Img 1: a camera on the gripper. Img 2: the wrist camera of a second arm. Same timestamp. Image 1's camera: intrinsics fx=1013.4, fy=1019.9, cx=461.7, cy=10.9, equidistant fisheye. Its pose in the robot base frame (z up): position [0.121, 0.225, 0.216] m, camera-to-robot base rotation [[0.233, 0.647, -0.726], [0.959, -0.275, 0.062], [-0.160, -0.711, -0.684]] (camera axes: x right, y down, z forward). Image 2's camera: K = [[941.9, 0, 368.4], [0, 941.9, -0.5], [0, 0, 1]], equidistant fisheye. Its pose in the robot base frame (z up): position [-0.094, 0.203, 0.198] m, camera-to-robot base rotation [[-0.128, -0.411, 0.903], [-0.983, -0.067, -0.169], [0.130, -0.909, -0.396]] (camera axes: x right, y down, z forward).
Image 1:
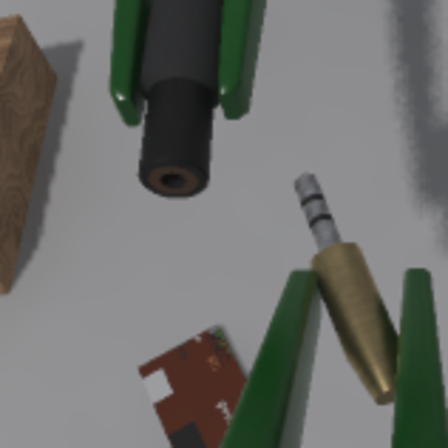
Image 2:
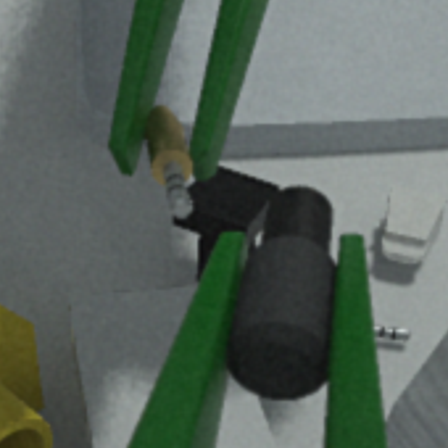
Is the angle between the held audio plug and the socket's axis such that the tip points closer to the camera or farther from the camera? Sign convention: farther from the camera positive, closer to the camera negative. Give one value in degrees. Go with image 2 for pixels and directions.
-5.1
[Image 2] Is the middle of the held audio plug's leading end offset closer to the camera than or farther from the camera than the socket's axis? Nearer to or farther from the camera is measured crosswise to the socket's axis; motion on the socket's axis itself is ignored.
Farther
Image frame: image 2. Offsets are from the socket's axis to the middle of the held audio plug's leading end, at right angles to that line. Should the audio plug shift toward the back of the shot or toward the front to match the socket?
Toward the front
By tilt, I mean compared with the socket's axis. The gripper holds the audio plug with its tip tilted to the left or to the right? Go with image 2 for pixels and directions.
The tip is tilted to the right.
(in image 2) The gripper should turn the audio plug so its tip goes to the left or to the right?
So the tip goes to the left.
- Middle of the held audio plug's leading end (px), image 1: (303, 178)
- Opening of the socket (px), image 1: (173, 180)
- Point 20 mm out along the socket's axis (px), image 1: (163, 304)
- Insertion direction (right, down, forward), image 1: [-0.10, -0.73, 0.68]
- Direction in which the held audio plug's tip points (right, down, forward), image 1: [-0.39, -0.67, 0.63]
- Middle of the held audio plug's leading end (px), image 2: (181, 210)
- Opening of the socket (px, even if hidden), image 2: (300, 212)
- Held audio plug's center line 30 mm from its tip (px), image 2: (163, 128)
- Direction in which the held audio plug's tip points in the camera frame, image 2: [0.29, 0.31, -0.90]
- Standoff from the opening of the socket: 1 mm
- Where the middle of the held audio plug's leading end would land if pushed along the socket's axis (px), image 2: (180, 212)
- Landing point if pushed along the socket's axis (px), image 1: (303, 173)
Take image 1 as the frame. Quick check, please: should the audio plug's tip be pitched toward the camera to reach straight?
Yes
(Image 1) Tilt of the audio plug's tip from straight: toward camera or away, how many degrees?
Away, 3.8°
